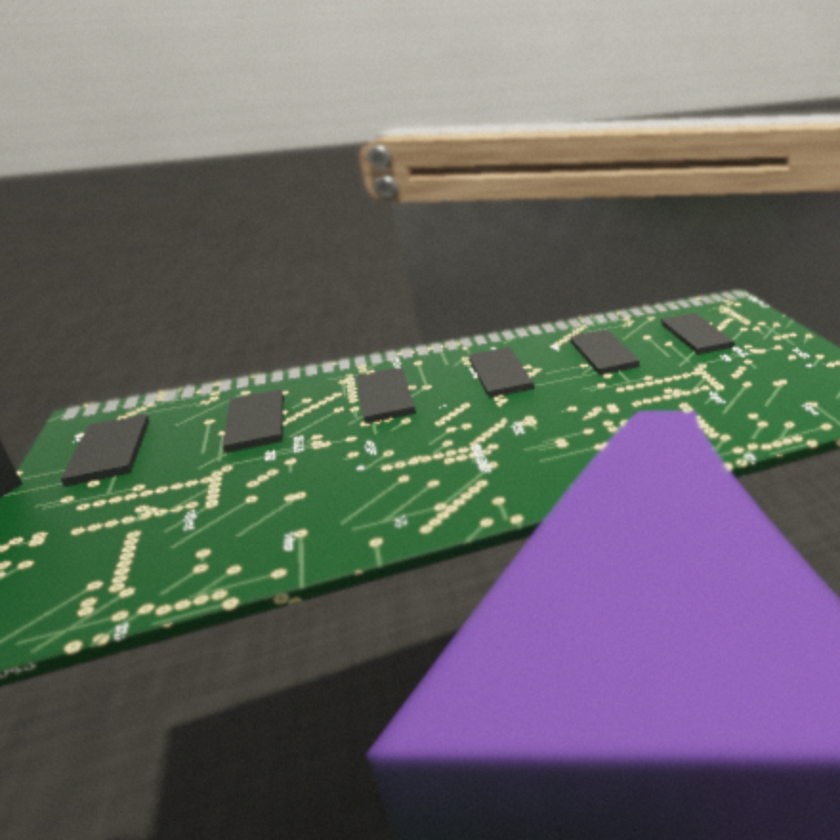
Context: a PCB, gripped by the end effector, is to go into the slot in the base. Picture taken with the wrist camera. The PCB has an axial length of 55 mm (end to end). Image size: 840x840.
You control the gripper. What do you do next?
Swing the PCB's tail end 29 deg to the left and 2 deg toward the bottom of the picture, pivoting on its leading end. Move the PCB 7 mm toward the top of the picture. Then slide it straight in.

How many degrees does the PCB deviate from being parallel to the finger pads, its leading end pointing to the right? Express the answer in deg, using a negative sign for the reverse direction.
-29
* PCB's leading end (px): (455, 344)
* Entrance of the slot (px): (597, 168)
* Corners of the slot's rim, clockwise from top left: (415, 168), (779, 158), (779, 167), (417, 177)
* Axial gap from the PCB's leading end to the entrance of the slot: 95 mm
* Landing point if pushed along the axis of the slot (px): (598, 194)
